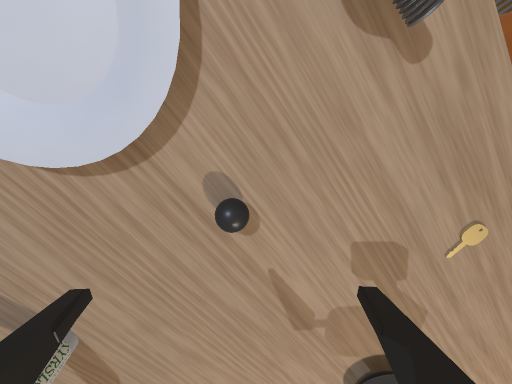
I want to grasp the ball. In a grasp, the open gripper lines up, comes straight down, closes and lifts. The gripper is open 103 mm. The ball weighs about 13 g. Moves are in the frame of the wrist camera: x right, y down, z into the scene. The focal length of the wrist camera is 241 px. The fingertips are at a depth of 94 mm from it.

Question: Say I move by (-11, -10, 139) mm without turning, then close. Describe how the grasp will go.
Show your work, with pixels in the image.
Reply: Open fingertips: (178, 222) and (285, 222)
Their height above the table: 30 mm
Way in: clear.
The fingers overlap it by 5 mm from their tips.
They meet a corner or a slope.
That's too steep for friction to hold.
Answer: It slips out of the fingers as they lift.

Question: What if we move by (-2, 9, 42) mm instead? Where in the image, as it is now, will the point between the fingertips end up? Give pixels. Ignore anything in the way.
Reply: (231, 277)

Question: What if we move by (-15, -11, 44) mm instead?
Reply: (208, 240)
